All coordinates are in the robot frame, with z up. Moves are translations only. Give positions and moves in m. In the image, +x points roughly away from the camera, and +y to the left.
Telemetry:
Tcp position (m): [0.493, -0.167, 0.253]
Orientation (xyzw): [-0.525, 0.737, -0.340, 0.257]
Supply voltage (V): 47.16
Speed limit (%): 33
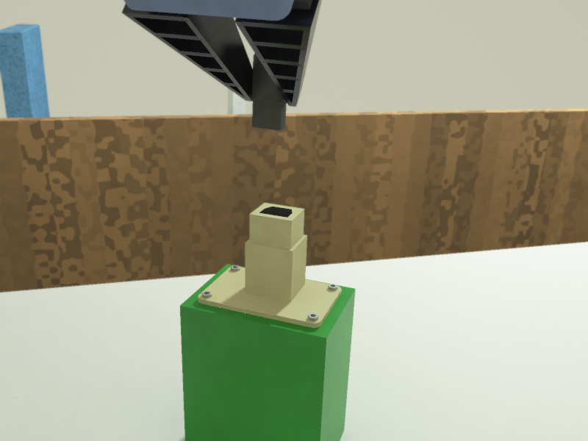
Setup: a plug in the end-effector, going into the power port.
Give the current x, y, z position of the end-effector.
[0.493, -0.167, 0.253]
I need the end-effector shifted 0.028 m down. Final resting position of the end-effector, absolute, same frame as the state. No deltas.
[0.493, -0.167, 0.225]
